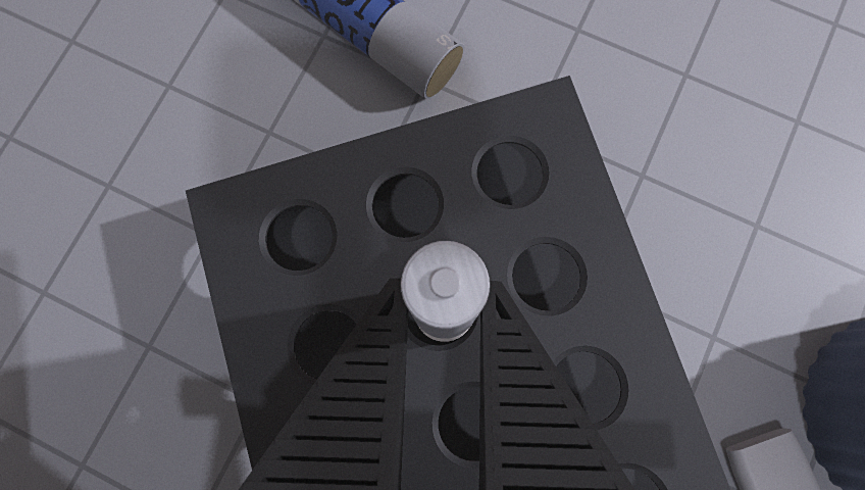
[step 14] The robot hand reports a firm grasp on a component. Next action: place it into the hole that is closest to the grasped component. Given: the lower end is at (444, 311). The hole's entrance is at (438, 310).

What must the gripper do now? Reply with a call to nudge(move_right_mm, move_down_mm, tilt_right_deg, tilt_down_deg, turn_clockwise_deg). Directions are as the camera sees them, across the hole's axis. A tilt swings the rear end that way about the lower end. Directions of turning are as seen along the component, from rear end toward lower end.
nudge(-1.5, -0.5, 0, 0, 0)
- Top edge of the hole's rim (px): (438, 275)
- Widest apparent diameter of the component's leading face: 60 px
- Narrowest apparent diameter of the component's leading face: 59 px
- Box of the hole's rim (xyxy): [403, 275, 472, 345]
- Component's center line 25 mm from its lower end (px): (444, 300)
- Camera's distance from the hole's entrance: 15.1 cm
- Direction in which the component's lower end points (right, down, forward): [0.02, 0.19, 0.98]
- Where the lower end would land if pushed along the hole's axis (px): (444, 312)
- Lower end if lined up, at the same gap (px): (438, 309)
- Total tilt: 0 deg
